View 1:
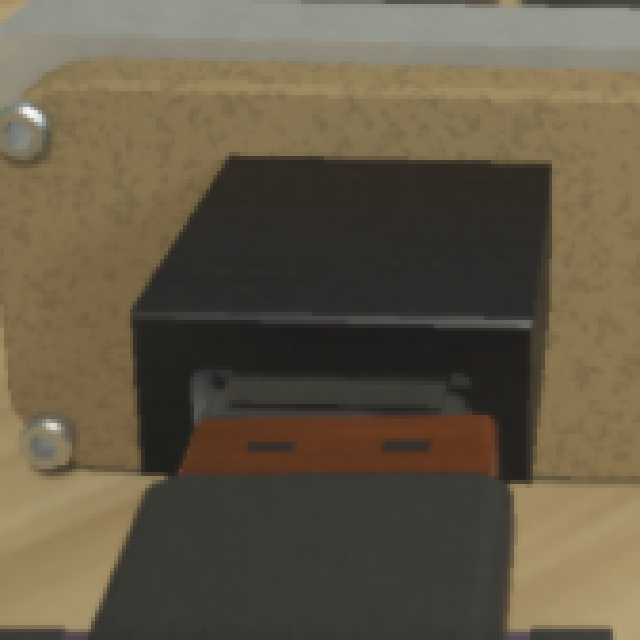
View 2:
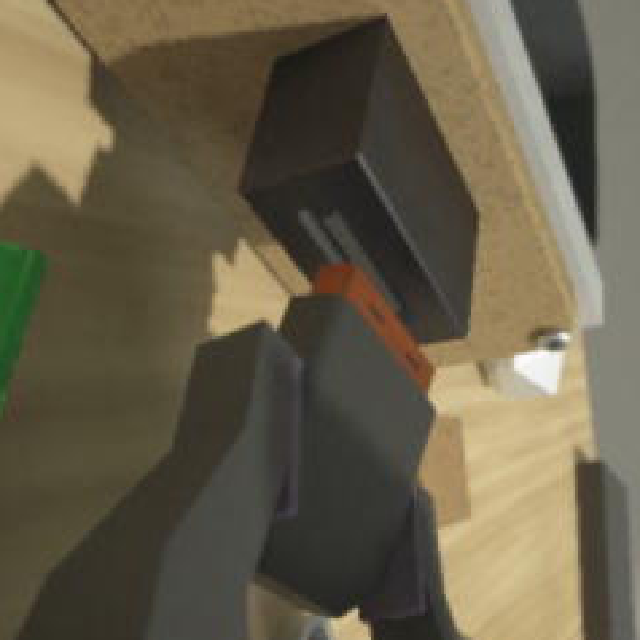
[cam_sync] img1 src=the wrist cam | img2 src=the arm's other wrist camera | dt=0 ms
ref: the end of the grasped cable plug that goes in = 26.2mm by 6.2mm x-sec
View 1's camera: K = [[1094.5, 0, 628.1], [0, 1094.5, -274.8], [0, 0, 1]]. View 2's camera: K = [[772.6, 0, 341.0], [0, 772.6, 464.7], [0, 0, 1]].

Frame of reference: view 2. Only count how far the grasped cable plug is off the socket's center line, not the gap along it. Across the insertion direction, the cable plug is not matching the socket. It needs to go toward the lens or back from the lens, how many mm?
Toward the lens, 1.5 mm.

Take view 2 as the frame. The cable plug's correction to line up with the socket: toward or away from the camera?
Toward

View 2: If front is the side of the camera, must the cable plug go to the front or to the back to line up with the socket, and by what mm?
To the front, 1.5 mm.

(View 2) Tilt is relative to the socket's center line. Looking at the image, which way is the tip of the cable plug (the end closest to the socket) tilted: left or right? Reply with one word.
right

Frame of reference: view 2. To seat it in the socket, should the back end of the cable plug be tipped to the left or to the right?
right

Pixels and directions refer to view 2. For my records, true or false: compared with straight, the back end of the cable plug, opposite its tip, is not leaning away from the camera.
False

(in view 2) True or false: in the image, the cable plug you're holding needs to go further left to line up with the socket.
True

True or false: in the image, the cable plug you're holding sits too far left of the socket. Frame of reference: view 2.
False

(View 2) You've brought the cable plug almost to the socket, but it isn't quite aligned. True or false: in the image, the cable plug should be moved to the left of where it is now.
True
